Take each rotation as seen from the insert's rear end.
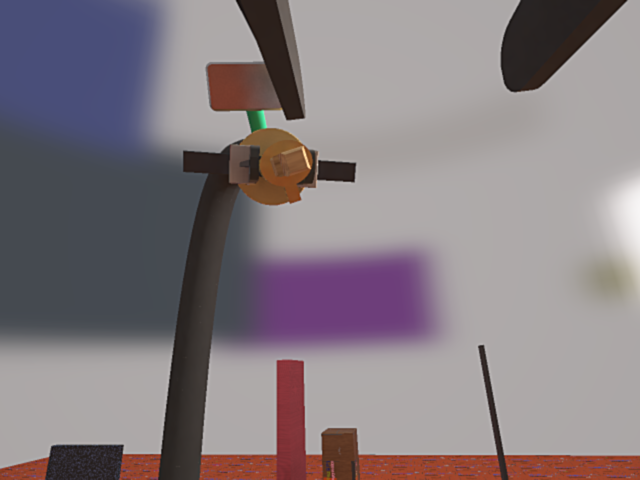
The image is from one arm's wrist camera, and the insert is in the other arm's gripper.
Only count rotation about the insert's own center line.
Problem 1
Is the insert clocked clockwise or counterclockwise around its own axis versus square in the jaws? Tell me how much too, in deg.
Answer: 21 degrees clockwise
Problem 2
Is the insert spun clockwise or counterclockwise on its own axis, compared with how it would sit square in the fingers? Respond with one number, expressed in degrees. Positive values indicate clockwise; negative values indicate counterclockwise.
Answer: 21
